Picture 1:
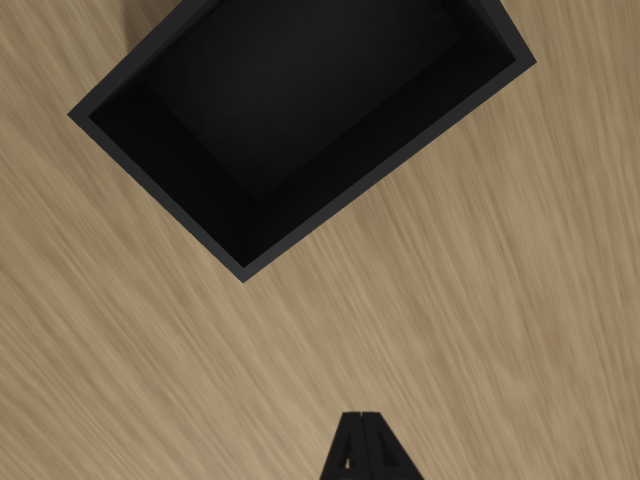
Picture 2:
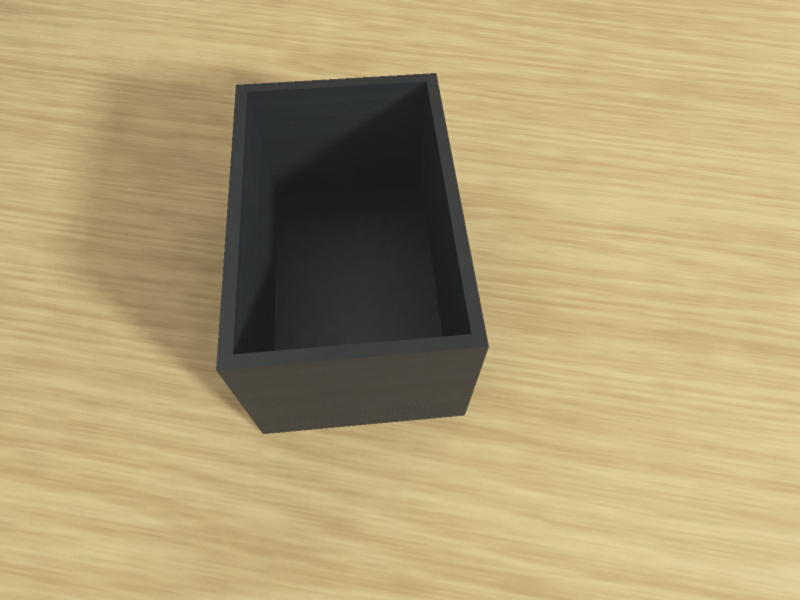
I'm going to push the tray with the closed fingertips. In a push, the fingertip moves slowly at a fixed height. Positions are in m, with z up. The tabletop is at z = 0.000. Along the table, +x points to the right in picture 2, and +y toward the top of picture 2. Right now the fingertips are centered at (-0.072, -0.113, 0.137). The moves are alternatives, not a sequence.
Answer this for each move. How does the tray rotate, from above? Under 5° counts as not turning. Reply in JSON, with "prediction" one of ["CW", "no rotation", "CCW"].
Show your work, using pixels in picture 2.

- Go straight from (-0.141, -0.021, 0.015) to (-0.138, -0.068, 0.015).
Center of mass: (352, 259)
Path: (293, 121) to (291, 206)
Looking along the push, its line passes 0.023 m right of the center of mass.
Pushing on the right turns it counterclockwise.
Answer: {"prediction": "CCW"}

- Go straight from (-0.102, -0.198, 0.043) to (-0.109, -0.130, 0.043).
Center of mass: (352, 259)
Path: (369, 560) to (353, 309)
The line of the push goes through the center of mass.
That leaves almost no lever to turn it.
Answer: {"prediction": "no rotation"}

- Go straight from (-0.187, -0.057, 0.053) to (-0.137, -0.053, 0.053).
Center of mass: (352, 259)
Path: (135, 110) to (281, 102)
Looking along the push, its line passes 0.049 m left of the center of mass.
Pushing on the left turns it clockwise.
Answer: {"prediction": "CW"}

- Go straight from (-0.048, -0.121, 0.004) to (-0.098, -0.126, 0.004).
Center of mass: (352, 259)
Path: (527, 338) to (390, 349)
Looking along the push, its line passes 0.028 m left of the center of mass.
Pushing on the left turns it clockwise.
Answer: {"prediction": "CW"}

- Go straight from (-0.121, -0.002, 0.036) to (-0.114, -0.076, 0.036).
Center of mass: (352, 259)
Path: (338, 50) to (347, 186)
The line of the push goes through the center of mass.
That leaves almost no lever to turn it.
Answer: {"prediction": "no rotation"}

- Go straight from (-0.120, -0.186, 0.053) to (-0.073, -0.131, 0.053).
Center of mass: (352, 259)
Path: (293, 500) to (478, 298)
Looking along the push, its line passes 0.051 m right of the center of mass.
Pushing on the right turns it counterclockwise.
Answer: {"prediction": "CCW"}

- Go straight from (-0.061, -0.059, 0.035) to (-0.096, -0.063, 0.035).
Center of mass: (352, 259)
Path: (489, 155) to (396, 161)
Looking along the push, its line passes 0.035 m right of the center of mass.
Pushing on the right turns it counterclockwise.
Answer: {"prediction": "CCW"}

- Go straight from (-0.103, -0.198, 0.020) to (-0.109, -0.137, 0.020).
Center of mass: (352, 259)
Path: (368, 566) to (355, 361)
Looking along the push, its line passes 0.001 m left of the center of mass.
That leaves almost no lever to turn it.
Answer: {"prediction": "no rotation"}
